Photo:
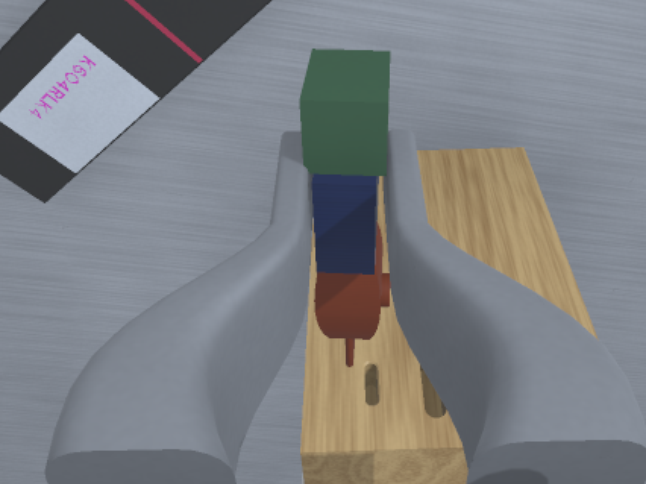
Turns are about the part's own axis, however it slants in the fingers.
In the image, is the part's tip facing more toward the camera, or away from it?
away

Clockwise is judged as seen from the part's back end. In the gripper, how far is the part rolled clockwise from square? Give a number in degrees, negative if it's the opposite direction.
4

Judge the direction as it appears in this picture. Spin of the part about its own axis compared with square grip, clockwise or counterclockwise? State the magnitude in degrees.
4° clockwise
